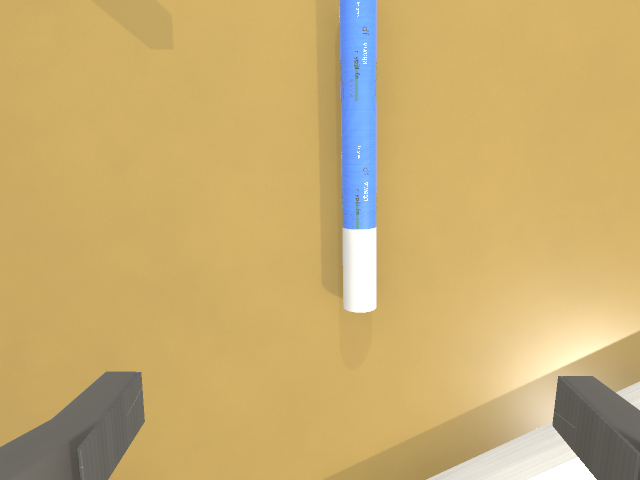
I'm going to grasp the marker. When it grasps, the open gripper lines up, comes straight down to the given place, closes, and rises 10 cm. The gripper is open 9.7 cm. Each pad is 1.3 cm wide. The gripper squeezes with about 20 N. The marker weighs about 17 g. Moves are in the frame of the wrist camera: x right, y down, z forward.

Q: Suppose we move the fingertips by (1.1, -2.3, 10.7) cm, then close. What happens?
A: The fingers miss it, and close on air.
